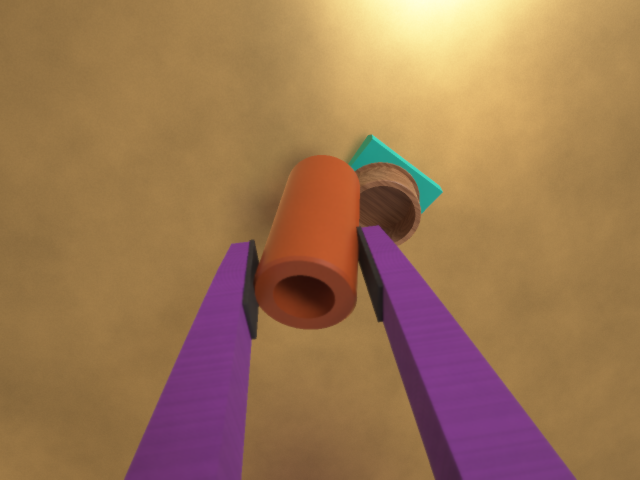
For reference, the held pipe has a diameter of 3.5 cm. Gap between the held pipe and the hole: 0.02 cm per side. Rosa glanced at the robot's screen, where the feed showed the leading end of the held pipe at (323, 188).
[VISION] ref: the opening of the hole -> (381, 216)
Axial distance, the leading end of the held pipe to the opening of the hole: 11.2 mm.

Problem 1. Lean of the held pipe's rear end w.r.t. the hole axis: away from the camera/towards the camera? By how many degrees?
away, 7 degrees
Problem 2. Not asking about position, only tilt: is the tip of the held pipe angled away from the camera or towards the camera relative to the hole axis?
towards
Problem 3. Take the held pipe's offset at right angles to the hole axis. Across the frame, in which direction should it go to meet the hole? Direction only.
right
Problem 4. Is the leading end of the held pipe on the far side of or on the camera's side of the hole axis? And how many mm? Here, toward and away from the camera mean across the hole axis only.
camera's side, 21.0 mm
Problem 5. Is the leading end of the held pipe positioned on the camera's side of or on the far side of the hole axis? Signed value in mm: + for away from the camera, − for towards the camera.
-21.0
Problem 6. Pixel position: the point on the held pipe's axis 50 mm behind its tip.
(311, 256)
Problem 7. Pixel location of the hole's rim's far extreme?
(379, 245)
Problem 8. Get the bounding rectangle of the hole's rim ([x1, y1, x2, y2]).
[347, 185, 415, 245]
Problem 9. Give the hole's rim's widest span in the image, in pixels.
67 px
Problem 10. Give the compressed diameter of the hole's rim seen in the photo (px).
59 px
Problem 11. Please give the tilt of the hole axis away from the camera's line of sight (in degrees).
28 degrees
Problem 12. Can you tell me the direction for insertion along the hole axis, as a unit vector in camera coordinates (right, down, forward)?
[0.08, -0.50, 0.86]
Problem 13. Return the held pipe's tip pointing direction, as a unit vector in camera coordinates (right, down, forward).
[0.09, -0.61, 0.79]
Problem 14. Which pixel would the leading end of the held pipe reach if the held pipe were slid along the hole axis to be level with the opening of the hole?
(325, 179)
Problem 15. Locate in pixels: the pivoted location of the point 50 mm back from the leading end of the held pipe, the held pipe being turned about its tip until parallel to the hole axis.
(313, 242)
